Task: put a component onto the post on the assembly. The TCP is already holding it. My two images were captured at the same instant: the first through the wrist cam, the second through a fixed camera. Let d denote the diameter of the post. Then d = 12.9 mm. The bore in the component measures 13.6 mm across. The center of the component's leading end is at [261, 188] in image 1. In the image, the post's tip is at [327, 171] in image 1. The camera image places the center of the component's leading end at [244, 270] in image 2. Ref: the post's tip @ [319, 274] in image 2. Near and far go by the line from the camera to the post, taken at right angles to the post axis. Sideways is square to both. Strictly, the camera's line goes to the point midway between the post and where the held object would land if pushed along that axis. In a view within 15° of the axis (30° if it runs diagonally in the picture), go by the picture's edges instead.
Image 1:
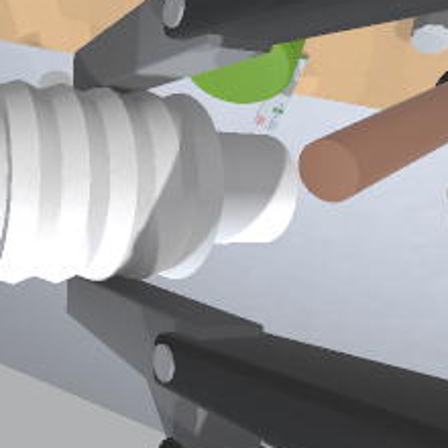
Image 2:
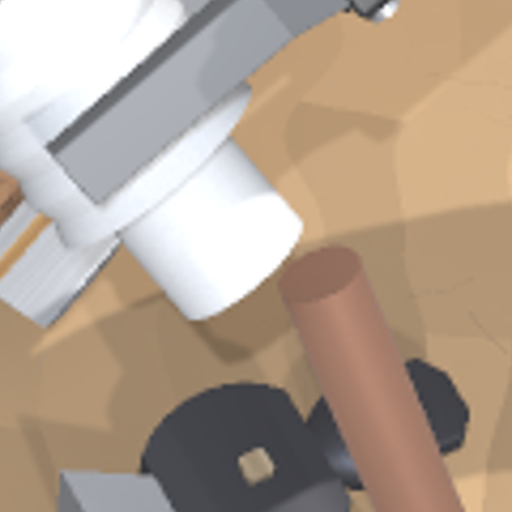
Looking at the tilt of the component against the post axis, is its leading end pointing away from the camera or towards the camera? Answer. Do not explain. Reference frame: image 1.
towards
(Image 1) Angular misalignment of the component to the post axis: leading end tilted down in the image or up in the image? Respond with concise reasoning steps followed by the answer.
Leading end at [261, 188]
50 mm back along its center line: [23, 181]
If it were straight, that would be at [63, 283]
The difference has a component of 112.0 px up in the image
At about 5.88 px/mm, that's 112.0 / 5.88 = 19.0 mm
Its rear end leans asin(19.0 / 50) = 22° that way, so its leading end points down in the image
Answer: down
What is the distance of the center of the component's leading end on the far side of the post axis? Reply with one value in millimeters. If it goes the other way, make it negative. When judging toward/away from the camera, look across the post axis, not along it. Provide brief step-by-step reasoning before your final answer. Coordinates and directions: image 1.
Image 1: leading end at [261, 188], post at [327, 171]
Image 2: leading end at [244, 270], post at [319, 274]
Let g be the gap along the axis, d the offset away from image 1's camera, and s the offset downward in image 1
s ≈ -2.6 mm
In image 1 it looks 12.5 mm out along the axis: 0.61 g + 0.8 d + 0.01 s = 12.5
In image 2 it looks 4.9 mm out along the axis: 0.83 g - 0.29 d - 0.48 s = 4.9
Solving: g = 7.8 mm, d = 9.7 mm
Answer: 9.7
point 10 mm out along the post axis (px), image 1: [296, 186]
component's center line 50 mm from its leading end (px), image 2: [24, 11]
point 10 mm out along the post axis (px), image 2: [297, 221]
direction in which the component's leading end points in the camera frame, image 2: [0.63, 0.70, 0.33]
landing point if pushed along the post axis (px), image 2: [262, 310]
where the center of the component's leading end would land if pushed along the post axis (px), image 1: [284, 177]
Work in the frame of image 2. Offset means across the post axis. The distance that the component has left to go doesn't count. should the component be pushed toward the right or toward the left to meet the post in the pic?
toward the right
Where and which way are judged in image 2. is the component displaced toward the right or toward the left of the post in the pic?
toward the left
